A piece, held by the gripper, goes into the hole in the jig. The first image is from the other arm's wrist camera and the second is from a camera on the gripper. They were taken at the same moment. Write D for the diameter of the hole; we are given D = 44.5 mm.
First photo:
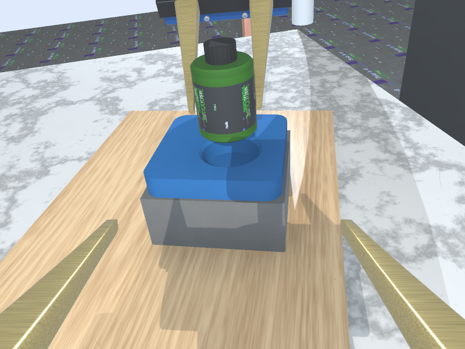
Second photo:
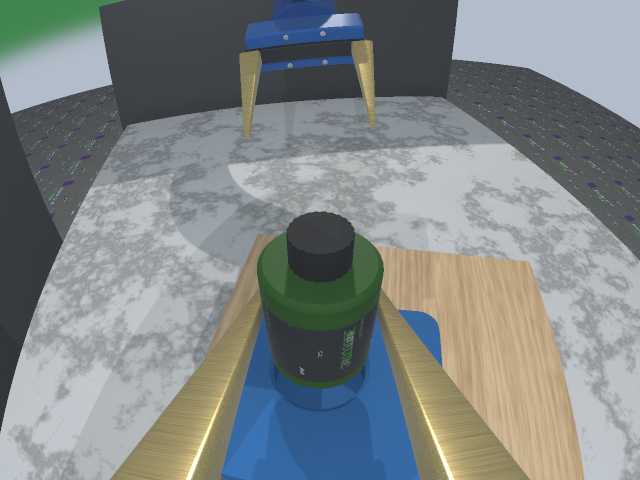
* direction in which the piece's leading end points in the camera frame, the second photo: [0.00, 0.77, 0.64]
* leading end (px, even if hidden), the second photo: (319, 347)
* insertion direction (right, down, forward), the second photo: [0.00, 0.77, 0.64]
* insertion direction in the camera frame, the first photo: [0.09, 0.83, 0.55]
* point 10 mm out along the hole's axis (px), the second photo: (319, 354)
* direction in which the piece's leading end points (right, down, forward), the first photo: [0.09, 0.83, 0.55]
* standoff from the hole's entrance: 17.2 mm
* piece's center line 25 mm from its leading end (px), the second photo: (319, 312)
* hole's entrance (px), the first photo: (230, 149)
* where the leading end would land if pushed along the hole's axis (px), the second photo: (319, 367)
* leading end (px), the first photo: (228, 129)
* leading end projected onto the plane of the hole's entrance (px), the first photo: (230, 149)
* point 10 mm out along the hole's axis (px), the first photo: (229, 138)
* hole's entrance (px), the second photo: (319, 365)
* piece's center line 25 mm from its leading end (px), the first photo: (225, 98)
